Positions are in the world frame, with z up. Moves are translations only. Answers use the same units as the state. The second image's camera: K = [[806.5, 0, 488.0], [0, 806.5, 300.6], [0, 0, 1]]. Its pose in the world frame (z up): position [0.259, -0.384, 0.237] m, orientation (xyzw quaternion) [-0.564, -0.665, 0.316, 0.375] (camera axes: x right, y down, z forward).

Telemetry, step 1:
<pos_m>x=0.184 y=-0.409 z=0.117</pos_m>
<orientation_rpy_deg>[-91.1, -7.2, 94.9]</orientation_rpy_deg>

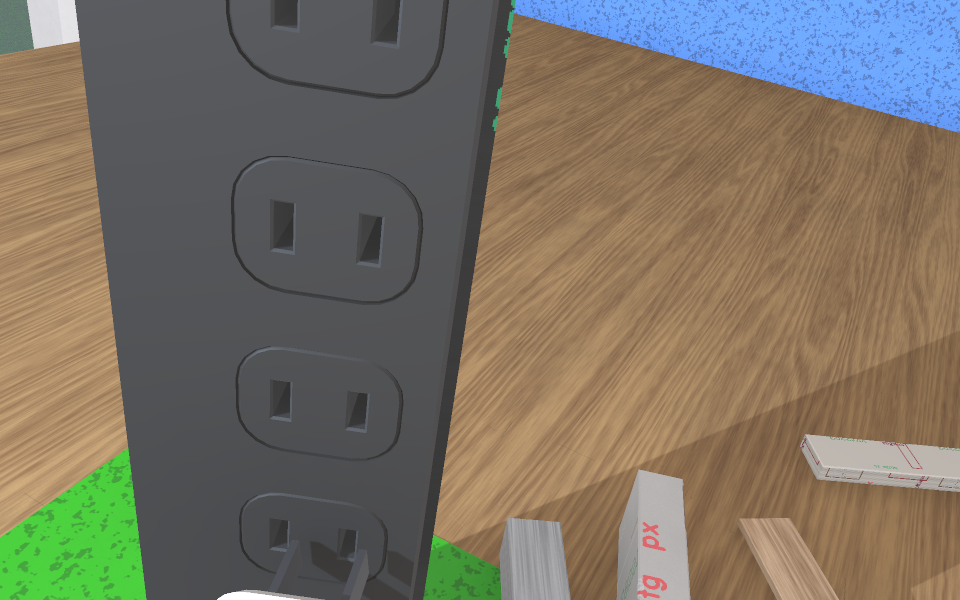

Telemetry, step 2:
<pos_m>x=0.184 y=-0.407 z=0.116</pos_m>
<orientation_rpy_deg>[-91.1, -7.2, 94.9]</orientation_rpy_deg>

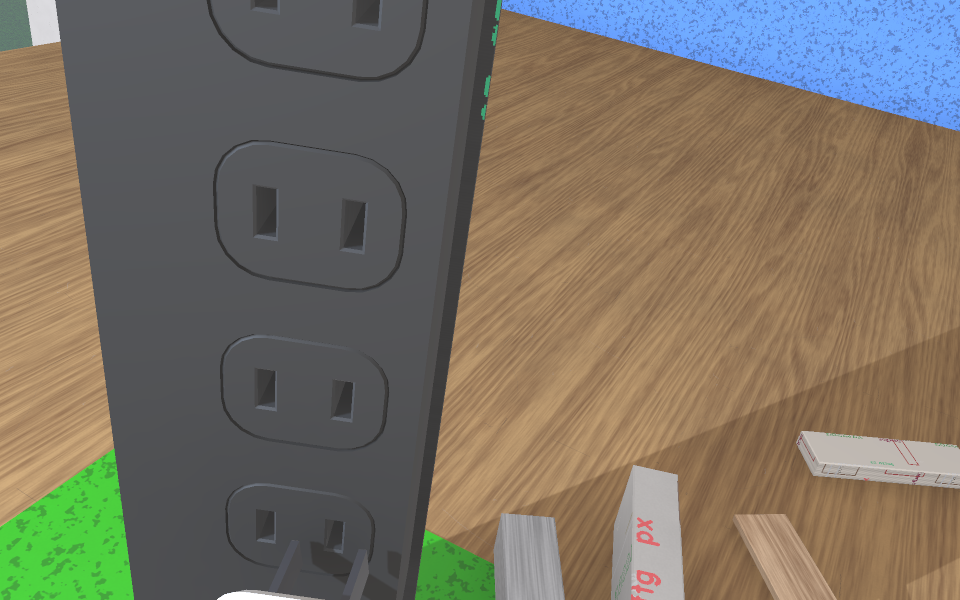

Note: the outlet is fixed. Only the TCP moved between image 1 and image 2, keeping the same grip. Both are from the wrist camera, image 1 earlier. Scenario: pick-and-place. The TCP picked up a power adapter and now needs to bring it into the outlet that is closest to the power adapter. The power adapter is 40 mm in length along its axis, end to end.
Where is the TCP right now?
x=0.184 y=-0.407 z=0.116
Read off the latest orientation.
[-91.1, -7.2, 94.9]
